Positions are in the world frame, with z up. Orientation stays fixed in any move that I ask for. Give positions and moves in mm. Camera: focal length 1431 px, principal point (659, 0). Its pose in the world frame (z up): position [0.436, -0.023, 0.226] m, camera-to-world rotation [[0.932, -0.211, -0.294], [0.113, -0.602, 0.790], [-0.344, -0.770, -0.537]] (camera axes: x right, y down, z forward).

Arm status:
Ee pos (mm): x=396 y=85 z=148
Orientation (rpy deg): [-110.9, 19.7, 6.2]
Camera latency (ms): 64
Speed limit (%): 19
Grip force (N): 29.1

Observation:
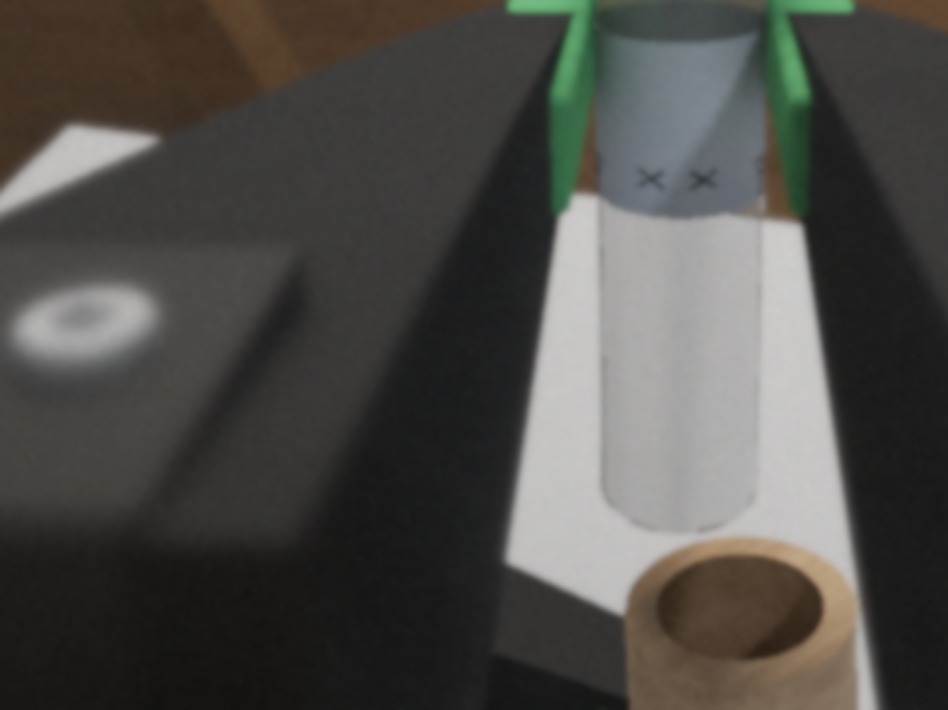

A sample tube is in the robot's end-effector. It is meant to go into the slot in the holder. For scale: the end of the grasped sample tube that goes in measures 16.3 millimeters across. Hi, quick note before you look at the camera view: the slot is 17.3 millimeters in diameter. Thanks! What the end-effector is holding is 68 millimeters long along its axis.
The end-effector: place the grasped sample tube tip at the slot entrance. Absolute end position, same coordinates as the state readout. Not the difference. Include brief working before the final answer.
Now at x=396 y=85 z=148
Move by x=4 y=-7 z=-10
x: 396 + 4 = 400
y: 85 - 7 = 78
z: 148 - 10 = 138
So: x=400 y=78 z=138

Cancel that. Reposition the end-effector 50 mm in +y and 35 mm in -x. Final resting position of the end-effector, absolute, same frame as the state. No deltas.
x=361 y=135 z=148
